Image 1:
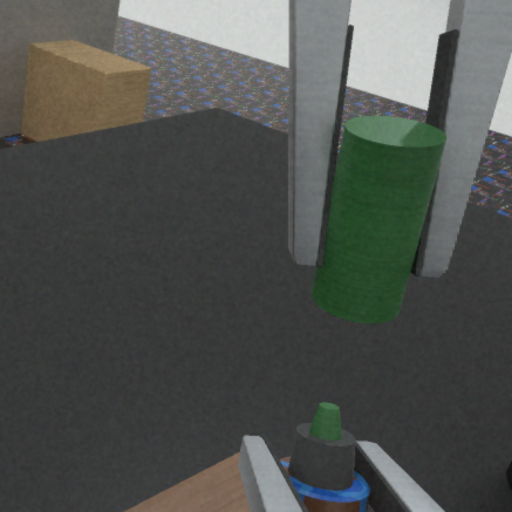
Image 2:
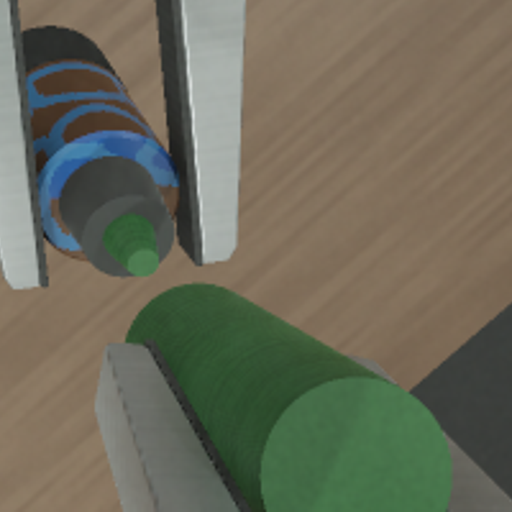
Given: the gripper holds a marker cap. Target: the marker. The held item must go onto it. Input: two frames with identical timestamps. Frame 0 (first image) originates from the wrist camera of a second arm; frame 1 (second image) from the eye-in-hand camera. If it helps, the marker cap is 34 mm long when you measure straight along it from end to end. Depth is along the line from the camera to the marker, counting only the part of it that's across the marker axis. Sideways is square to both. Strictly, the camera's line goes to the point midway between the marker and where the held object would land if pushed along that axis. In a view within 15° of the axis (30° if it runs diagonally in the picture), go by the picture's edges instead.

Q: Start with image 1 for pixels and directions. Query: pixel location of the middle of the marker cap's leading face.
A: (354, 300)

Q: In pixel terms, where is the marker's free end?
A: (329, 406)

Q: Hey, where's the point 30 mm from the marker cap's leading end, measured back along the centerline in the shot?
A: (389, 151)

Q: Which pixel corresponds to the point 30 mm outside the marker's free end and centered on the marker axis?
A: (348, 255)

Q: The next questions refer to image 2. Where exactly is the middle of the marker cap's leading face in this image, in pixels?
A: (197, 360)

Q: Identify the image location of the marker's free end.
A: (143, 263)

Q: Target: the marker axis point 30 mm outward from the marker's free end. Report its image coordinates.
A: (237, 431)

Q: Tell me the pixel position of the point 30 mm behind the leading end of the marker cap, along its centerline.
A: (335, 460)

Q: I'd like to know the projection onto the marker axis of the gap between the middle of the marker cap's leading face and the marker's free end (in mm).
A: 21.8 mm

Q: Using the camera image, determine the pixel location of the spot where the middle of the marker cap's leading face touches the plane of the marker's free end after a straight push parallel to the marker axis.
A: (133, 245)

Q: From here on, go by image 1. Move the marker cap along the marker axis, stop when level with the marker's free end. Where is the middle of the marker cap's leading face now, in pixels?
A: (339, 411)

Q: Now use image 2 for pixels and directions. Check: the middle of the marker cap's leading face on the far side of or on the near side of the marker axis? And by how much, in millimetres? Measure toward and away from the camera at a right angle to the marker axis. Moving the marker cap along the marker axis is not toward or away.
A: near side, 2.7 mm

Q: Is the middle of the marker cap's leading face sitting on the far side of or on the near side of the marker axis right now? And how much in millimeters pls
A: near side, 2.7 mm

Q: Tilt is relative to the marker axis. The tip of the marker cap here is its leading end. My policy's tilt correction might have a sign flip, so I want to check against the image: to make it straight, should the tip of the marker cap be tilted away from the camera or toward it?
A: The tip should be tilted toward the camera.

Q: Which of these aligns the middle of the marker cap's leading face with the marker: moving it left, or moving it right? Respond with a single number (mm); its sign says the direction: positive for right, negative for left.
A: 0.1

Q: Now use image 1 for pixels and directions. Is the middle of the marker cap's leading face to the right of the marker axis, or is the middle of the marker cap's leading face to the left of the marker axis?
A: right
